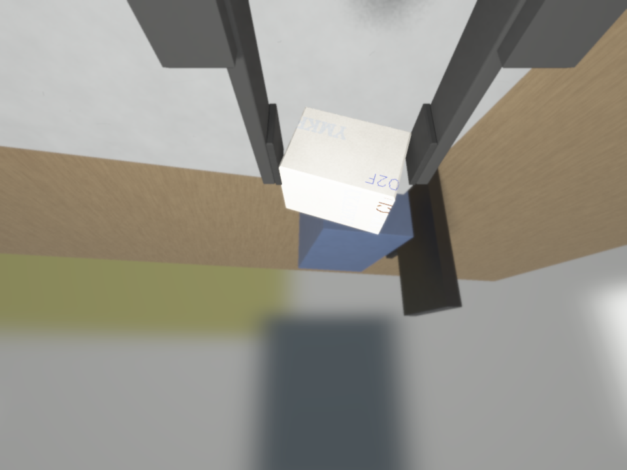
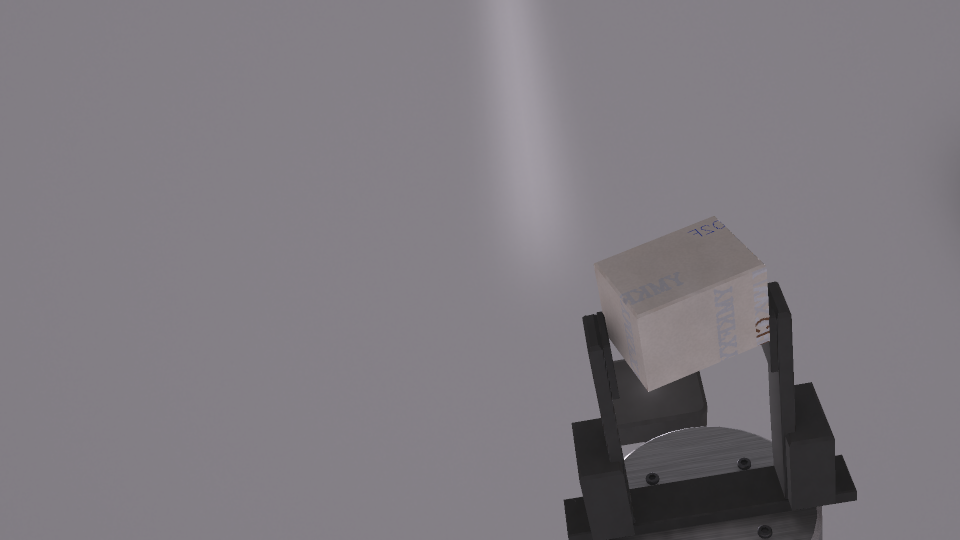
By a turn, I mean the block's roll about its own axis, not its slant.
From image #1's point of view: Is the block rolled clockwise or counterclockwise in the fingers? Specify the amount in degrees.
18° clockwise
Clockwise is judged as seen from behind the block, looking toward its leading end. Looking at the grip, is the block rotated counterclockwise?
no
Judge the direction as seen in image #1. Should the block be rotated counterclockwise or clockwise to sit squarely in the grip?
counterclockwise
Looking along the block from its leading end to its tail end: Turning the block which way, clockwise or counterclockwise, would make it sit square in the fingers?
clockwise
